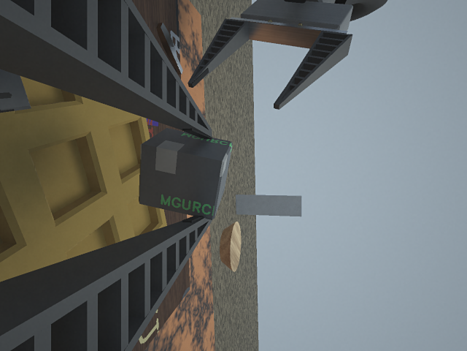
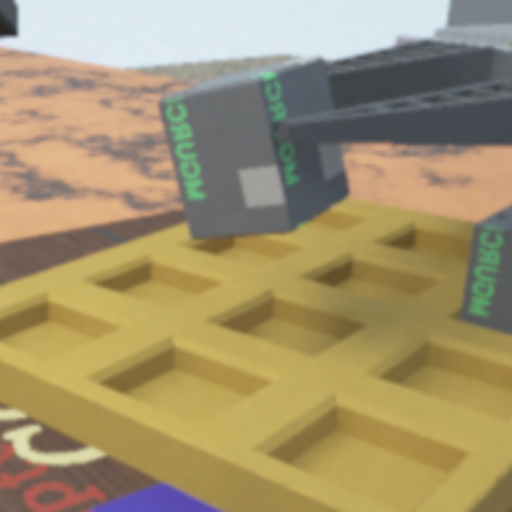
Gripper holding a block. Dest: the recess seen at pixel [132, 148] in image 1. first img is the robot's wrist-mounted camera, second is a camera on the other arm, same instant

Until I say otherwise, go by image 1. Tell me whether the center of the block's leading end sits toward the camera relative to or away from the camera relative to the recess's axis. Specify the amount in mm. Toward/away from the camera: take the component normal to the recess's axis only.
Toward, 33.4 mm

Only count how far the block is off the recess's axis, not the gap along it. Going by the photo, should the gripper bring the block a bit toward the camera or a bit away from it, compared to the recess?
A bit away from the camera, 33.4 mm.
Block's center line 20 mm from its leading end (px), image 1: [189, 171]

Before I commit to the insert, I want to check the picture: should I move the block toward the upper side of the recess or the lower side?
Move it toward the upper side in the picture.

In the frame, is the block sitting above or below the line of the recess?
Below
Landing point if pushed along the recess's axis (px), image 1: [96, 164]

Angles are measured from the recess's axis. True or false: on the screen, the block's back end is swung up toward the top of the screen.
False

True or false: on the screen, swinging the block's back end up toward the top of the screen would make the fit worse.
False
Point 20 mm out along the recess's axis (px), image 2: [187, 303]
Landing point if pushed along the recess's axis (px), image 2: [262, 336]
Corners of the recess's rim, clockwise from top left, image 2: [94, 377], [174, 339], [274, 374], [197, 420]
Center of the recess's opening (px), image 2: [184, 376]
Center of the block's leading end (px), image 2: [271, 219]

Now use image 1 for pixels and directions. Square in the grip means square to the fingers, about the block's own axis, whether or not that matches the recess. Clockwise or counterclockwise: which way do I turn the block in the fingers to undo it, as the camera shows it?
clockwise

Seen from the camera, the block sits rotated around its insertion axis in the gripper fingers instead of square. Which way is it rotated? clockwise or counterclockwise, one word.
counterclockwise

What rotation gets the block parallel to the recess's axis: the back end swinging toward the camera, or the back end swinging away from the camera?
Toward

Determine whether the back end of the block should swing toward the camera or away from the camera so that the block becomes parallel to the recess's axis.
Toward

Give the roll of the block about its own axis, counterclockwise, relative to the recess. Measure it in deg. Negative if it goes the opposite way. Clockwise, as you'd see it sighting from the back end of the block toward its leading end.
+2
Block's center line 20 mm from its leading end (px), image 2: [254, 146]
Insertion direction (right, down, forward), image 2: [0.00, 0.93, 0.36]
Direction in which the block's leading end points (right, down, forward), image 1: [-0.98, -0.21, 0.04]
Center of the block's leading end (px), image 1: [152, 163]
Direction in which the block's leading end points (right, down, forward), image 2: [0.26, 0.93, 0.25]
